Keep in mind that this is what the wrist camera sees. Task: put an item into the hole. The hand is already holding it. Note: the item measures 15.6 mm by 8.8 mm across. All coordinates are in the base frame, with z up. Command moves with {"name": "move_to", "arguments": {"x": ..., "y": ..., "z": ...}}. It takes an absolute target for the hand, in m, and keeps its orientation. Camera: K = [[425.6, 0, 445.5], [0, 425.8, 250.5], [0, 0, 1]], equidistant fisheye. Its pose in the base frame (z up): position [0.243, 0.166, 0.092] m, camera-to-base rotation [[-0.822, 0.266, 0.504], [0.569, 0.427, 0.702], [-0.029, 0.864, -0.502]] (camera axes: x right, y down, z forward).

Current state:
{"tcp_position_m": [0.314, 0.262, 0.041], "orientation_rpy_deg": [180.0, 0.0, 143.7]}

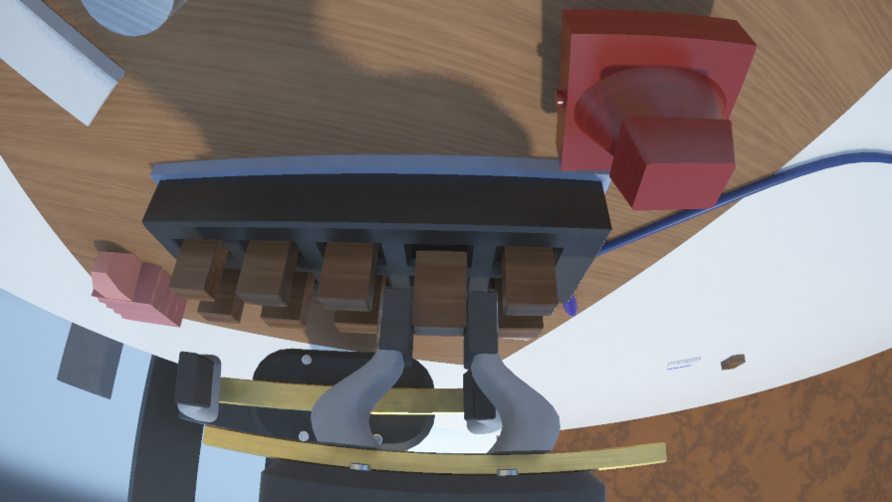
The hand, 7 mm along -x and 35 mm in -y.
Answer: {"name": "move_to", "arguments": {"x": 0.307, "y": 0.227, "z": 0.041}}
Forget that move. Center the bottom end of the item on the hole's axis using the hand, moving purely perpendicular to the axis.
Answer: {"name": "move_to", "arguments": {"x": 0.315, "y": 0.262, "z": 0.041}}
